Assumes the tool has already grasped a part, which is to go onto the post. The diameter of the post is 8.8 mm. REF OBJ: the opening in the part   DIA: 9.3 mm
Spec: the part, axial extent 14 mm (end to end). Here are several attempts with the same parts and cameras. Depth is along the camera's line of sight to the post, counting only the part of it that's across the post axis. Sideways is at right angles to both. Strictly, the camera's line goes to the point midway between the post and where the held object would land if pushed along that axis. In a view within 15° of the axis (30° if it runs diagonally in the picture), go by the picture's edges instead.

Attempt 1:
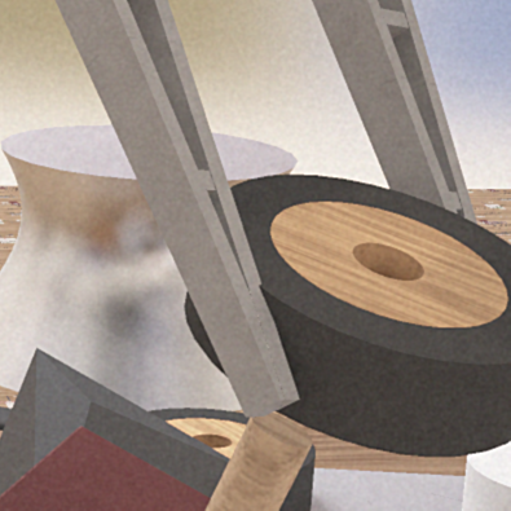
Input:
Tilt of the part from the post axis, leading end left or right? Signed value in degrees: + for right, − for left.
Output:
6
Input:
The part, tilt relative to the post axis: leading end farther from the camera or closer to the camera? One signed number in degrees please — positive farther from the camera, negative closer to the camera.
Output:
9
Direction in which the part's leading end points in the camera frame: [-0.20, 0.87, 0.44]

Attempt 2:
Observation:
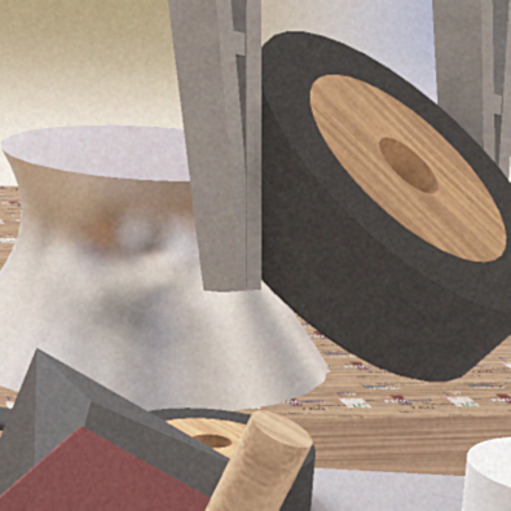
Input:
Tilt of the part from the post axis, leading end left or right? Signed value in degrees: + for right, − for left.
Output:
-18
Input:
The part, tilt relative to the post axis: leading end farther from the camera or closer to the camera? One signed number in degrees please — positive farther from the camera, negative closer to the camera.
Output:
10
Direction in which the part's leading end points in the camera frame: [-0.54, 0.66, 0.53]

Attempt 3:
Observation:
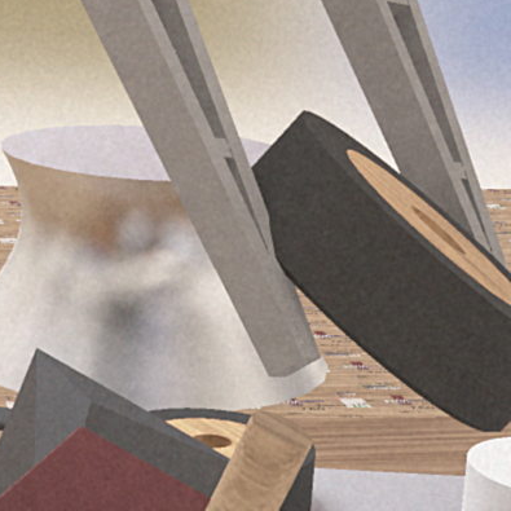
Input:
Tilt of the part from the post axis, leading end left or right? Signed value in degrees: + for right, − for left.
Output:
-17
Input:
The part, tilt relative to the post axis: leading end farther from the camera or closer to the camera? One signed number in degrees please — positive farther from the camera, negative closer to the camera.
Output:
-7
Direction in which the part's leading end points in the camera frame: [-0.62, 0.73, 0.27]
